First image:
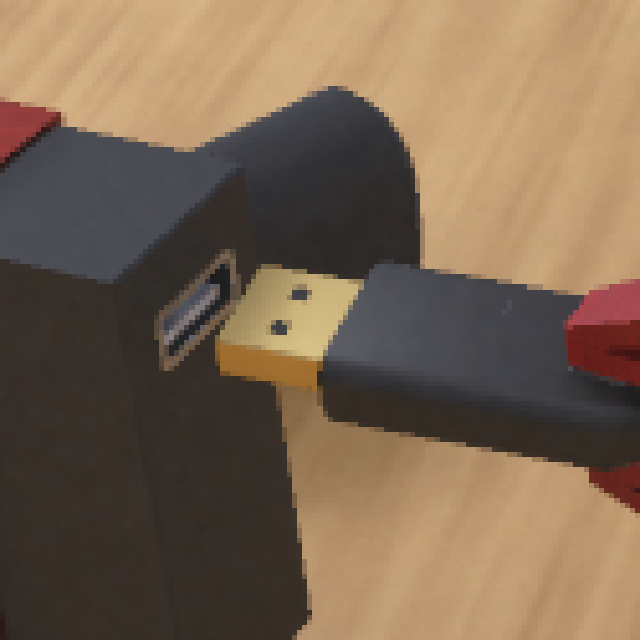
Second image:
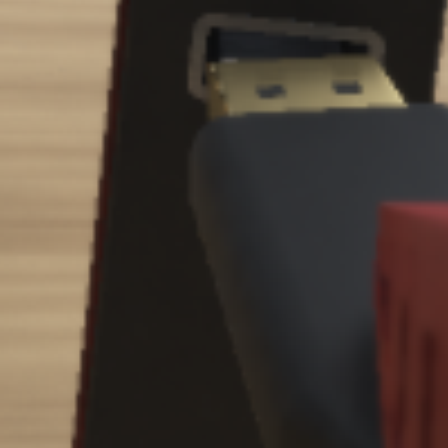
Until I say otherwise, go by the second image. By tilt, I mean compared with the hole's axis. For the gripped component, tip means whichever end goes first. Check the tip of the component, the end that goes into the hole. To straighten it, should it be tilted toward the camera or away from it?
Away from it
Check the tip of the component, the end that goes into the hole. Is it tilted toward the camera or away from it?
Toward the camera
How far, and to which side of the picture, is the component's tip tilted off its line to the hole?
7° to the left
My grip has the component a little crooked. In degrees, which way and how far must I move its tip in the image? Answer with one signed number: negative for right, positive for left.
-7°
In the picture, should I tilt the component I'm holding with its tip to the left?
No
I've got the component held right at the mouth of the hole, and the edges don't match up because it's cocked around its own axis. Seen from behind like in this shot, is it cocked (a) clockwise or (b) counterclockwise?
b
